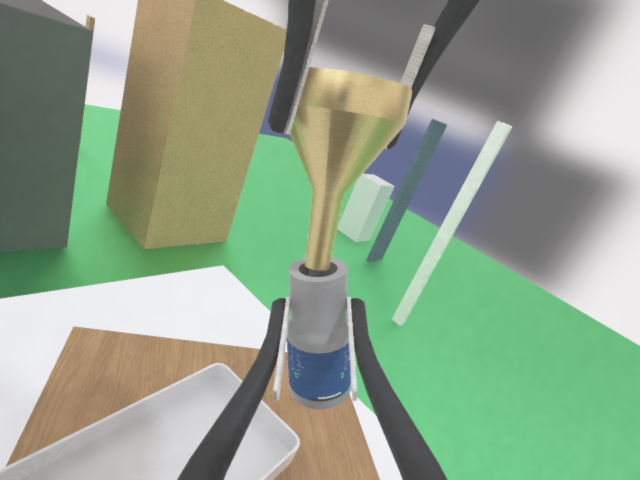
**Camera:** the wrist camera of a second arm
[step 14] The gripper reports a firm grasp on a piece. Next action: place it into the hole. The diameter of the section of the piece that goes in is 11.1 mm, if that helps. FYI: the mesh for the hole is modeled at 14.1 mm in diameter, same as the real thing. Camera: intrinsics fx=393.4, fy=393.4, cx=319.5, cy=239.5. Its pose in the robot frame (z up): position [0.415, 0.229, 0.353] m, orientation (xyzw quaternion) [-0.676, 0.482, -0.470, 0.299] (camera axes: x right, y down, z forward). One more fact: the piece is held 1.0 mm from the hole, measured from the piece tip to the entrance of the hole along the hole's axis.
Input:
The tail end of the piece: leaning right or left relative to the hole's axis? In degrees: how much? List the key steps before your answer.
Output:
Tip at (316, 266)
50 mm back along its center line: (339, 121)
If it were straight, that would be at (314, 120)
The difference has a component of 26.3 px right
At about 3.15 px/mm, that's 26.3 / 3.15 = 8.3 mm
Its tail end leans asin(8.3 / 50) = 10° that way, so its tip points left
So: Right, 10°
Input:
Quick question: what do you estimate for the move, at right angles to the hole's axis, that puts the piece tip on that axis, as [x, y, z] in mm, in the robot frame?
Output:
[0.4, -0.4, 0.1]
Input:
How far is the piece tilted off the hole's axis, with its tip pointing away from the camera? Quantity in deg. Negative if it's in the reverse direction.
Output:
-7
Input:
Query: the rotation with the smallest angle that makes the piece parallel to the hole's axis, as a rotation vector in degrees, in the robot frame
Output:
[-9, -7, 3]
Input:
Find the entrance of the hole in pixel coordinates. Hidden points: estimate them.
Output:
(318, 268)
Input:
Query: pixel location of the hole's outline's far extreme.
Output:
(317, 260)
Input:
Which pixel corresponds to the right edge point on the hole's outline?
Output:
(337, 267)
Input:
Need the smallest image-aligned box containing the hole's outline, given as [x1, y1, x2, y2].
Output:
[298, 260, 337, 277]
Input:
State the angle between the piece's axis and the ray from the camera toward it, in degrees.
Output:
71°
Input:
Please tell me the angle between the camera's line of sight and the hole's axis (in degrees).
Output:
64°
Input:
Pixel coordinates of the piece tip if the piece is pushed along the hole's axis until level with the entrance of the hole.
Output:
(316, 268)
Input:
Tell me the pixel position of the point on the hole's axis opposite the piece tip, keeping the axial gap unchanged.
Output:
(318, 265)
